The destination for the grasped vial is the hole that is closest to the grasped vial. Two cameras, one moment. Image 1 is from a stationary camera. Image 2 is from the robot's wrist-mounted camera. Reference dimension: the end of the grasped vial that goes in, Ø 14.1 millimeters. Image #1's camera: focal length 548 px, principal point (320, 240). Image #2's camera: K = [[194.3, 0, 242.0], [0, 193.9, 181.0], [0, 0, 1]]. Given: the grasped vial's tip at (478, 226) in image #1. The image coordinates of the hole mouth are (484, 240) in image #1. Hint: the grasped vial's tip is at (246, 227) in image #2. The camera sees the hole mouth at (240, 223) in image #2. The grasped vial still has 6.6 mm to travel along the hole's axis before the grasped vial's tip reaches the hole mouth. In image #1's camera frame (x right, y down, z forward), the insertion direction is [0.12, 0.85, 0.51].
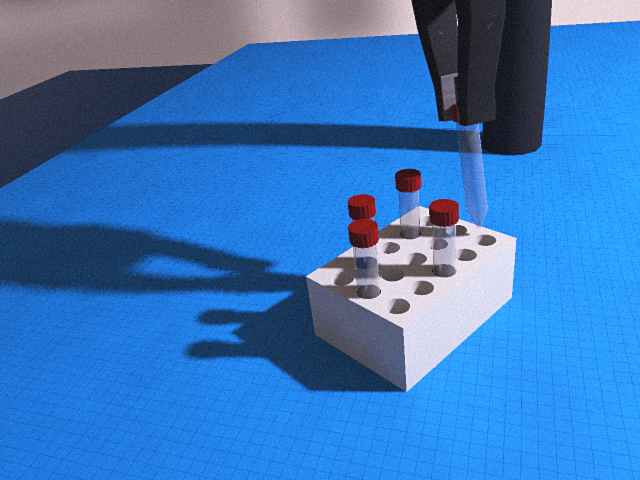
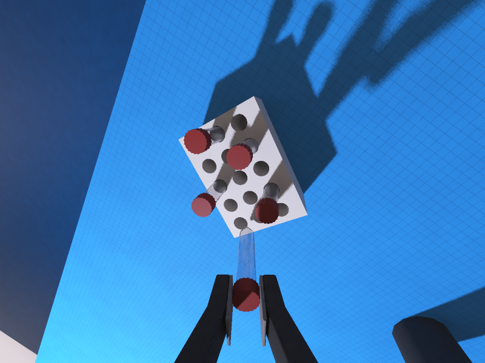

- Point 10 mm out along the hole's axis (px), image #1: (485, 227)
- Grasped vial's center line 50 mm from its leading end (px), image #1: (471, 157)
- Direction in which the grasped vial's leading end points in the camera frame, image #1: [0.21, 0.91, 0.36]
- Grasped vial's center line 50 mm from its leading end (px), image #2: (246, 260)
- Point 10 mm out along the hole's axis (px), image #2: (238, 228)
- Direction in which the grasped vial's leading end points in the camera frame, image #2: [0.03, -0.30, 0.95]
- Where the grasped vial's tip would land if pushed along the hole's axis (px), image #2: (248, 224)
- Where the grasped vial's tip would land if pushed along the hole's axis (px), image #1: (478, 234)
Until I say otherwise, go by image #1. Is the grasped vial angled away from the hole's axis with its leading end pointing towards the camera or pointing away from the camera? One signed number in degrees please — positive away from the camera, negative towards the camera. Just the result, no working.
-8
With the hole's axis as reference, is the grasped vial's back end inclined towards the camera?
No
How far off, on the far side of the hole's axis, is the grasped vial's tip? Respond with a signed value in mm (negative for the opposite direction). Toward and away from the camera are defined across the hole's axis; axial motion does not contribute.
7
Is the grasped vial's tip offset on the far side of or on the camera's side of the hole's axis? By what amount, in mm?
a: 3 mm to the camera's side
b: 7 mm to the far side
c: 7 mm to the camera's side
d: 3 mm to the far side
b
